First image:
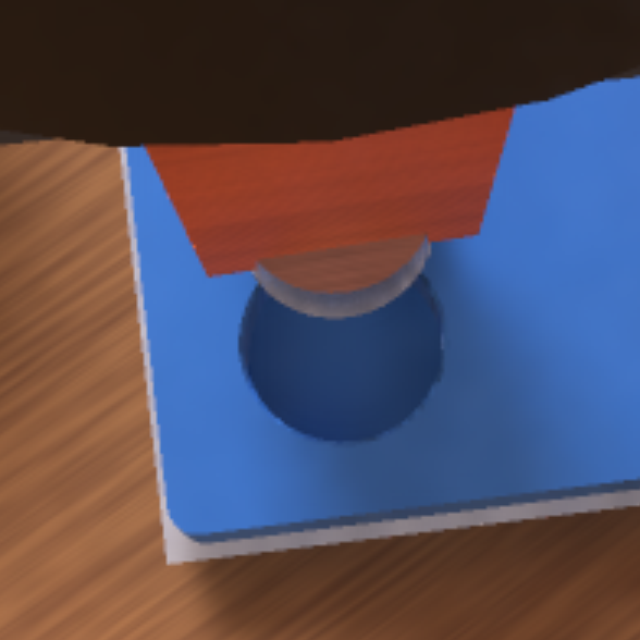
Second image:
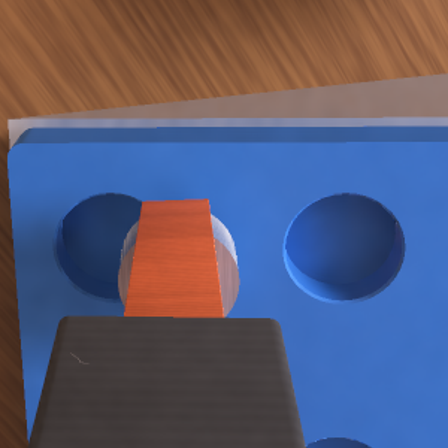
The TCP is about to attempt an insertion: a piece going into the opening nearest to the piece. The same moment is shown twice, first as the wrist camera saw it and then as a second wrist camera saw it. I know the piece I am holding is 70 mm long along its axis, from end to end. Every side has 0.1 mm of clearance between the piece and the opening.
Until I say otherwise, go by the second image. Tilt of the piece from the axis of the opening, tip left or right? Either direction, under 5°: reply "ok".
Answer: ok
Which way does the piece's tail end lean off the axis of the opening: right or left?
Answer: Right
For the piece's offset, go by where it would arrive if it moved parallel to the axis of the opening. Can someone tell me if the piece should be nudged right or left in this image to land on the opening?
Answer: It should be nudged left.
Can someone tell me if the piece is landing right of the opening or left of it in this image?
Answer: It's landing right of it.
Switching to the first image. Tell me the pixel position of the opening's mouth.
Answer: [342, 341]
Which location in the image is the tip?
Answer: [336, 224]
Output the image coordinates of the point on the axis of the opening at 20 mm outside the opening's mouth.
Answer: [334, 290]
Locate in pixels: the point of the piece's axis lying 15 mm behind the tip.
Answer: [331, 167]
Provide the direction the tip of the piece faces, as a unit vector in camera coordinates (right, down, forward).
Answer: [0.09, 0.10, 0.99]
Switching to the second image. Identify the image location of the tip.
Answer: [178, 255]
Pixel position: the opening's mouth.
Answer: [112, 248]
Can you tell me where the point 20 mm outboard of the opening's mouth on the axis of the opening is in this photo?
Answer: [95, 310]
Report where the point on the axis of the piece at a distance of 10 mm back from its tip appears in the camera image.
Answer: [178, 286]
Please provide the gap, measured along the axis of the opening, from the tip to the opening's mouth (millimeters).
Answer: 0.9
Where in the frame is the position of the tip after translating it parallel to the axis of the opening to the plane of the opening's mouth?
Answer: [179, 253]
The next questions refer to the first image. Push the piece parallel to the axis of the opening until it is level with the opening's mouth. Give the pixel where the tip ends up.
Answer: [336, 226]
